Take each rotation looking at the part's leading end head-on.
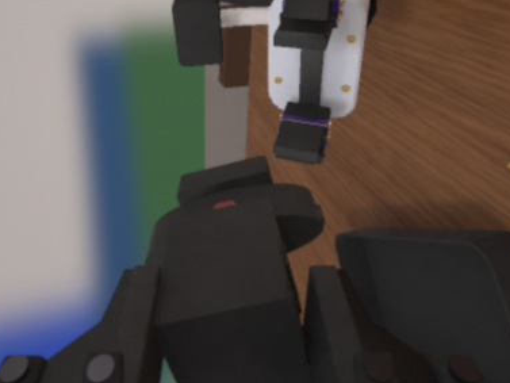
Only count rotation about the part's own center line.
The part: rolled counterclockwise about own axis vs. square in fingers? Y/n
no
